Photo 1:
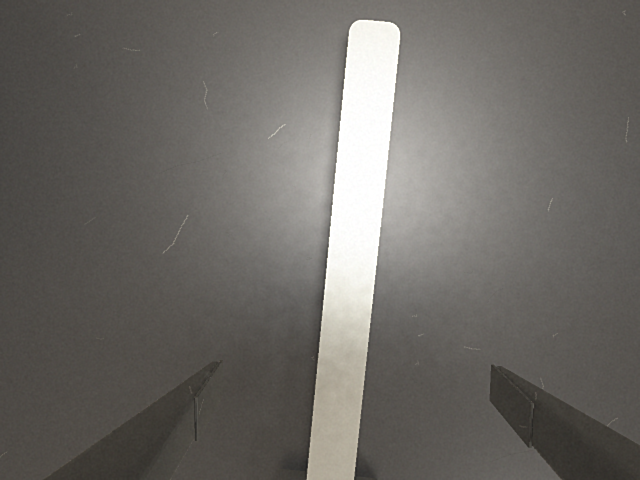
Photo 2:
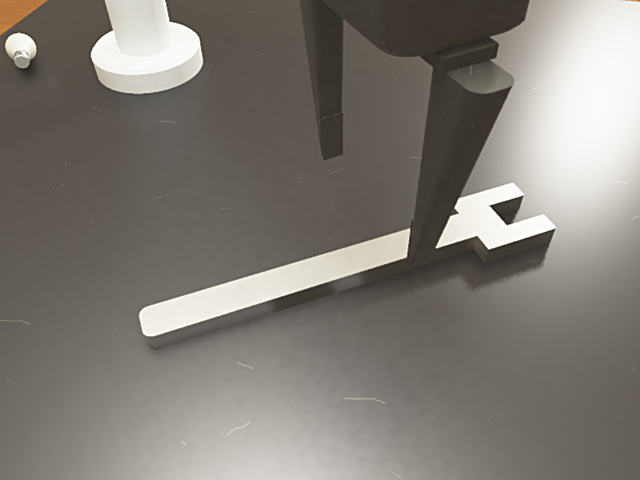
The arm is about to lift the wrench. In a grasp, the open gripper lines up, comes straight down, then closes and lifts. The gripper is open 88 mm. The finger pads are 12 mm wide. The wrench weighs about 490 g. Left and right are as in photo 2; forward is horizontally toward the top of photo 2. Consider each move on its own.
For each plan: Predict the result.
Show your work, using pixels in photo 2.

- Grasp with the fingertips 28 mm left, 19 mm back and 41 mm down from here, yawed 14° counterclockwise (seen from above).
Open fingertips: (272, 238) and (374, 331)
Their height above the table: 7 mm
Way in: clear.
The fingers overlap it by 5 mm from their tips.
Width at the pads: 24 mm
Once gripped, the pads press on it about 15° from head-on.
Weight: about 490 g
Center of mass: (371, 260), 35 mm horizontally from the middle of where it's gripped
That's more twist than the pads can resist.
Answer: It swings in the fingers, since they grip too far from its center of mass.

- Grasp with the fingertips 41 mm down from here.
Open fingertips: (333, 210) and (409, 311)
Their height above the table: 7 mm
Way in: clear.
The fingers overlap it by 5 mm from their tips.
Width at the pads: 20 mm
Once gripped, the pads press on it head-on.
Weight: about 490 g
Center of mass: (371, 260), 1 mm horizontally from the middle of where it's gripped
The pads can hold that.
Answer: It's held firmly, and lifts cleanly.

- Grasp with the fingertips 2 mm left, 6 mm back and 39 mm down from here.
Open fingertips: (331, 214) and (407, 317)
Their height above the table: 9 mm
Way in: clear.
The fingers overlap it by 3 mm from their tips.
Width at the pads: 20 mm
Once gripped, the pads press on it head-on.
Weight: about 490 g
Center of mass: (371, 260), 5 mm horizontally from the middle of where it's gripped
The pads can hold that.
Answer: It's held firmly, and lifts cleanly.
